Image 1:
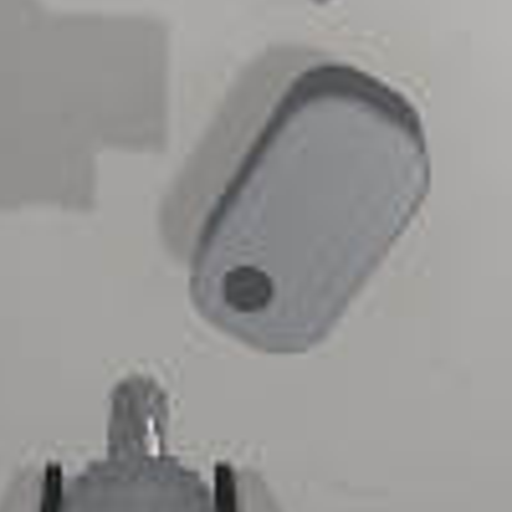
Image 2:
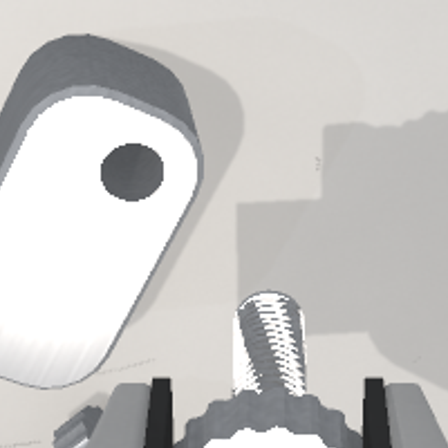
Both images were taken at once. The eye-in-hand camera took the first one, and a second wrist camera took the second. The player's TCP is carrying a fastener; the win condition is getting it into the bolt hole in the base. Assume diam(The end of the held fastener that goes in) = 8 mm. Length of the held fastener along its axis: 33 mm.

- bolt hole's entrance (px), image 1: (247, 289)
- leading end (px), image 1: (137, 398)
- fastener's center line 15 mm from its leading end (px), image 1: (137, 459)
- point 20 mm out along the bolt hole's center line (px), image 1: (237, 347)
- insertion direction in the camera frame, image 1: [0.16, -0.51, 0.85]
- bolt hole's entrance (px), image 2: (132, 172)
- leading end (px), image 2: (269, 318)
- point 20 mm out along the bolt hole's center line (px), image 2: (144, 243)
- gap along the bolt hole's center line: 38.2 mm
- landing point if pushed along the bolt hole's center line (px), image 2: (225, 171)
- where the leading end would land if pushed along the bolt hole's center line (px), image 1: (173, 280)

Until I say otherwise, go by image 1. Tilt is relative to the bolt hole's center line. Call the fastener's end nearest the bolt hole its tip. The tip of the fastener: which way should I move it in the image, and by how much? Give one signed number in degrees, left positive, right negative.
-8.7°

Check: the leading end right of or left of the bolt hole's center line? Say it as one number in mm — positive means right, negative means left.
-12.5

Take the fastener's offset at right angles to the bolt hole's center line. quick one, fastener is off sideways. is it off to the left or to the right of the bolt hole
to the left

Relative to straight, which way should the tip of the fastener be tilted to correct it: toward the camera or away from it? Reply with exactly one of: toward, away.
toward

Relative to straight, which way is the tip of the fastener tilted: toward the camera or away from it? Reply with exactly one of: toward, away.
away
